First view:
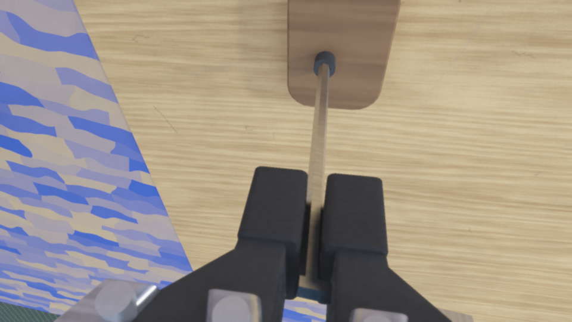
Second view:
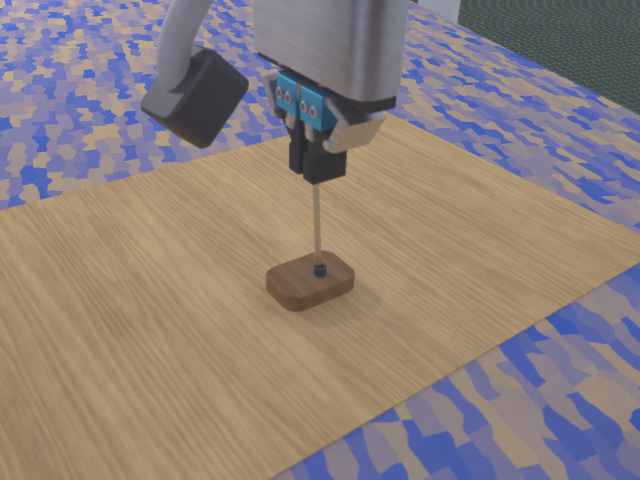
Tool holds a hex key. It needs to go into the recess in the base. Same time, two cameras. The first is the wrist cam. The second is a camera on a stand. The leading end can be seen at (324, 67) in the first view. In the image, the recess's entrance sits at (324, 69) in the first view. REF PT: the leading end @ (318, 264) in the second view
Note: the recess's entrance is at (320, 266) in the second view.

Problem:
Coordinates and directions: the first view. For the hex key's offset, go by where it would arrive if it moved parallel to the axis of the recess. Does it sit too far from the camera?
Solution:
No.
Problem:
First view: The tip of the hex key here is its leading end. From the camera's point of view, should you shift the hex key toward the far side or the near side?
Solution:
The far side
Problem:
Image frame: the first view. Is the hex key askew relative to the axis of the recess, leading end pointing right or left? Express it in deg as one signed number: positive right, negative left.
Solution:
-1
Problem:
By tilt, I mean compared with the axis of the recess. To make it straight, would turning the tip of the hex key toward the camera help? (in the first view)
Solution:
Yes
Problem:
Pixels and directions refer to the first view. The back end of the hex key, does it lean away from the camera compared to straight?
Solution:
No
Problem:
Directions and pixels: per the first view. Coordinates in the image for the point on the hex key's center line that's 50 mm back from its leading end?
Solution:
(316, 170)
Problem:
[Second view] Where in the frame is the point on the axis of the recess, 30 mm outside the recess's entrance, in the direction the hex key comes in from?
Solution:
(322, 221)
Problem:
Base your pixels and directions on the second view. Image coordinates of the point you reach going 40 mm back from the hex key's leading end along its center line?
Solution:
(316, 204)
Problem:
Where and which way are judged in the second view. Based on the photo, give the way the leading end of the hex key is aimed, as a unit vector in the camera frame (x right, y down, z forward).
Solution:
[0.03, 0.83, 0.56]
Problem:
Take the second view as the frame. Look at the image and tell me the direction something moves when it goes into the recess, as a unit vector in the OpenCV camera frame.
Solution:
[-0.04, 0.84, 0.54]
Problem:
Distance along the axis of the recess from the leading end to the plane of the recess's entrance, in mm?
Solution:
2 mm
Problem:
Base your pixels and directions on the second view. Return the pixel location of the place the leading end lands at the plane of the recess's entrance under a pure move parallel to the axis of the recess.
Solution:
(318, 267)
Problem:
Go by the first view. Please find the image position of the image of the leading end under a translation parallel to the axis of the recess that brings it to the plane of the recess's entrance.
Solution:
(324, 64)
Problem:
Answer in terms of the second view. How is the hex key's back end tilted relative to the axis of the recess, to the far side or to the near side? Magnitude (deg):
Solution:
near side, 2°
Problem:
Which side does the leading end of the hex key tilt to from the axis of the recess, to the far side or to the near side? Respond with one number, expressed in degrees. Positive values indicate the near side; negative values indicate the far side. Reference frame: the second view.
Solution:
-2
